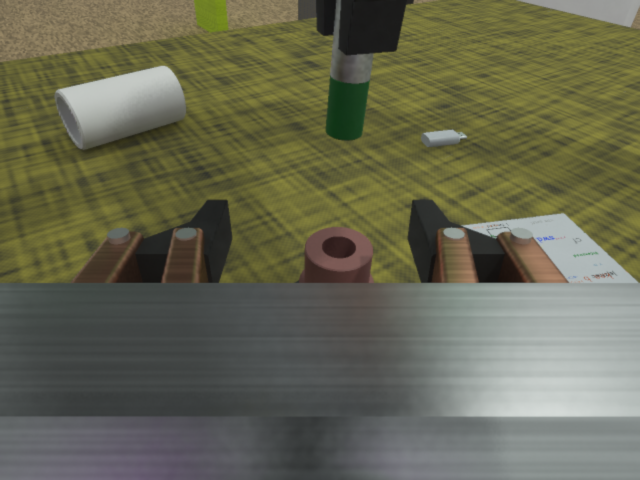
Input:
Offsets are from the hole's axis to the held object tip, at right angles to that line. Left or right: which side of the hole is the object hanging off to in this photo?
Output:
left
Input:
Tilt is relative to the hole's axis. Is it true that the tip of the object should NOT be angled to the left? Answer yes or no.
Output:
yes
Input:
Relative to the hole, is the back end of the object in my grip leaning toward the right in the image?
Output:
Yes
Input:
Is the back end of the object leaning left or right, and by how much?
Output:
Right, 3°
